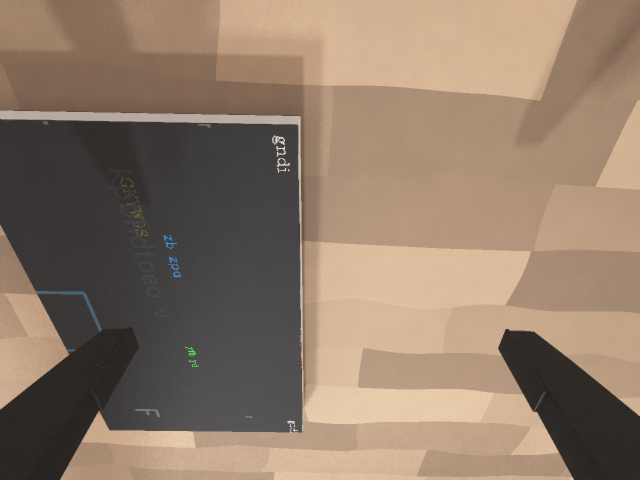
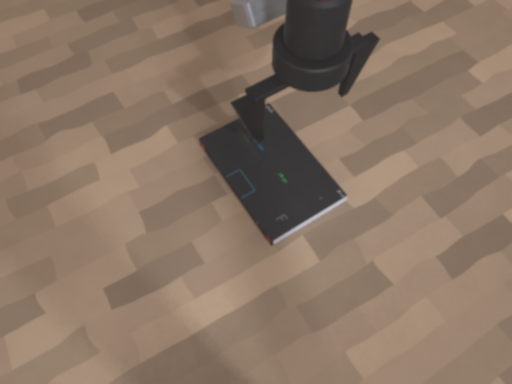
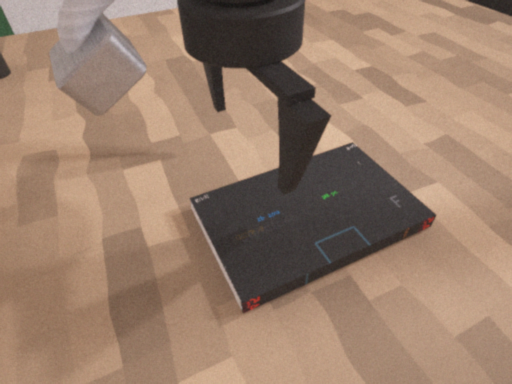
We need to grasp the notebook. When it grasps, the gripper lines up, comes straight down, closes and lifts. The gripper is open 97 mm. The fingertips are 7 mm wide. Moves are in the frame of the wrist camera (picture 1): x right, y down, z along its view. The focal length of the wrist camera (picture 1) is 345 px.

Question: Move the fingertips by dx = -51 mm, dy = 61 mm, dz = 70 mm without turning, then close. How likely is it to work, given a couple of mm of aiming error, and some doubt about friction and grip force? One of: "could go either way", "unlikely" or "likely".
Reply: could go either way
